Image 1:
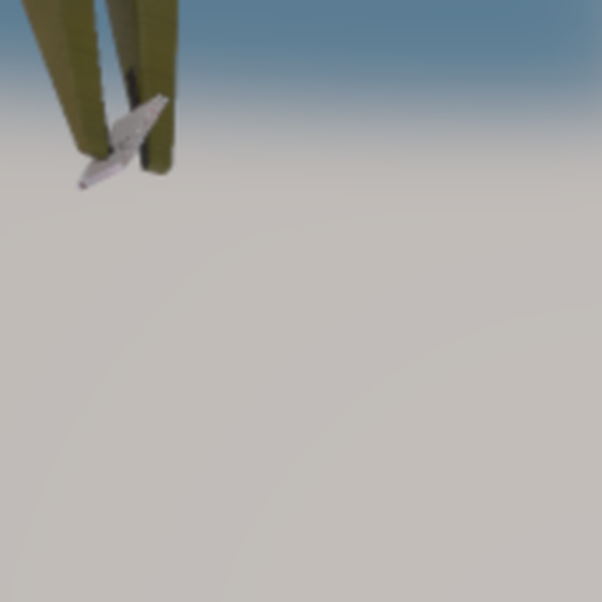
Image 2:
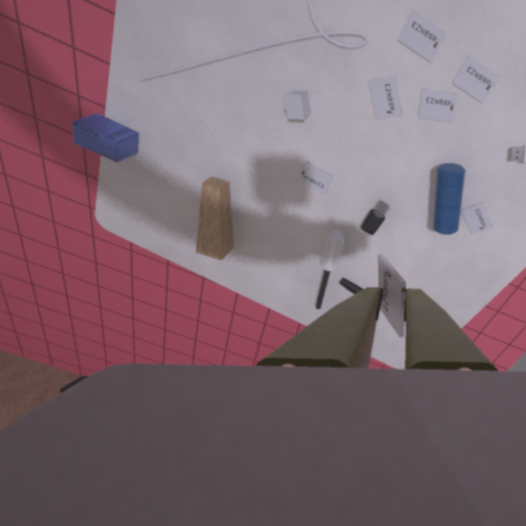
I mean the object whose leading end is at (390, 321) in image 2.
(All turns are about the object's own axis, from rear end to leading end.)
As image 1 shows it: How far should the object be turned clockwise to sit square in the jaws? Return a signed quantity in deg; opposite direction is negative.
-28.5

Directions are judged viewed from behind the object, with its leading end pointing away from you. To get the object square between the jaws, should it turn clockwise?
Yes

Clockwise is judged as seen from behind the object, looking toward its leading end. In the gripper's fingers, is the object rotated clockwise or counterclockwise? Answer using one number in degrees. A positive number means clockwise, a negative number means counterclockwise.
-28.5

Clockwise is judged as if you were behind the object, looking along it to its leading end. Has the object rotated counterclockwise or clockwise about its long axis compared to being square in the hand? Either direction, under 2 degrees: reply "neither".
Counterclockwise
